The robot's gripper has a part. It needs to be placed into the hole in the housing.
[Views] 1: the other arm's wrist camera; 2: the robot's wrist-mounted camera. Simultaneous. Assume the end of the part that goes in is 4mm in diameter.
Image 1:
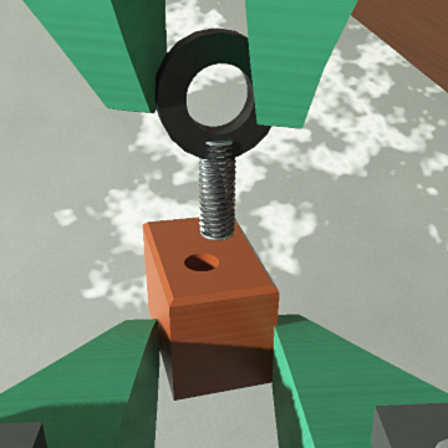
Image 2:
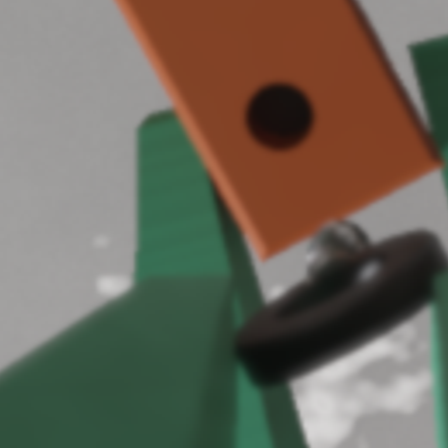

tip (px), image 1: [217, 232]
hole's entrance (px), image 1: [201, 262]
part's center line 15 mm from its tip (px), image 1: [217, 98]
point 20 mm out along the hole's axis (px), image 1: [199, 110]
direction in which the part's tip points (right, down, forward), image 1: [-0.06, 0.82, 0.56]
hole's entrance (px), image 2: [279, 116]
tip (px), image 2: [340, 250]
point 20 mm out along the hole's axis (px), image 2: [267, 156]
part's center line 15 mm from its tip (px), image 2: [342, 304]
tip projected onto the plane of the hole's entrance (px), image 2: [340, 226]
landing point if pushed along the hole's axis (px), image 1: [217, 296]
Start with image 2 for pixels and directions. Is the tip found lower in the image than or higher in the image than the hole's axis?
lower
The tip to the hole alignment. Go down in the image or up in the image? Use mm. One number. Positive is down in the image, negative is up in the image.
-7
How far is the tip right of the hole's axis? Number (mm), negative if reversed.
4
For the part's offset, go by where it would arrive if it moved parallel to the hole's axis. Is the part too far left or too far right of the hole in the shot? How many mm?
Right, 4 mm
